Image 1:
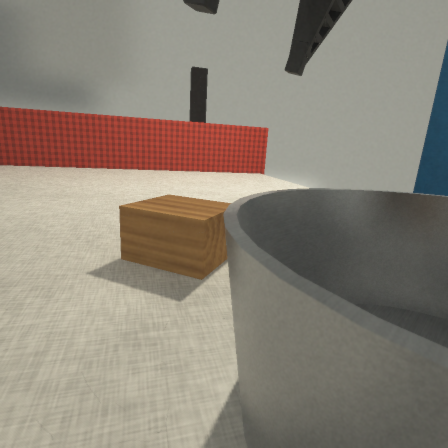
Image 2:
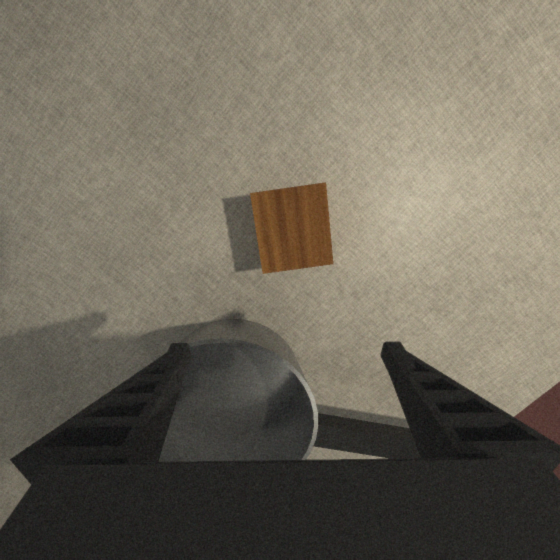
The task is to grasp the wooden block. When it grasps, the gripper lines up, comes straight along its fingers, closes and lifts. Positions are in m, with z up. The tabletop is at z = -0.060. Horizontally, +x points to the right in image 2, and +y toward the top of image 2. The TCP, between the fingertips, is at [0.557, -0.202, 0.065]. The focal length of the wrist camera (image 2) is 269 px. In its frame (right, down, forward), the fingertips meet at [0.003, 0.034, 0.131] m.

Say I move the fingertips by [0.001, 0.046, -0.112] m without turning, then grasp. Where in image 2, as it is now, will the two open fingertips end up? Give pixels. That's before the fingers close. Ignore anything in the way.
[228, 235] and [337, 235]

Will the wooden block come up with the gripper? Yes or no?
Yes
